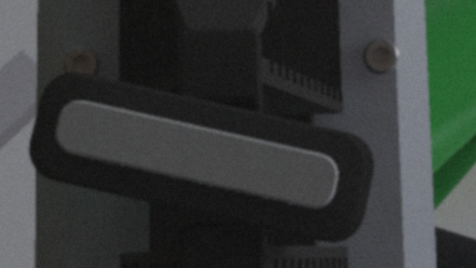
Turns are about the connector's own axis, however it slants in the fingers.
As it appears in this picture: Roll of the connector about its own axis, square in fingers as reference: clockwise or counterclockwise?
Clockwise
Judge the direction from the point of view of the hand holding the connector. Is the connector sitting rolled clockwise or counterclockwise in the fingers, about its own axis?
Counterclockwise
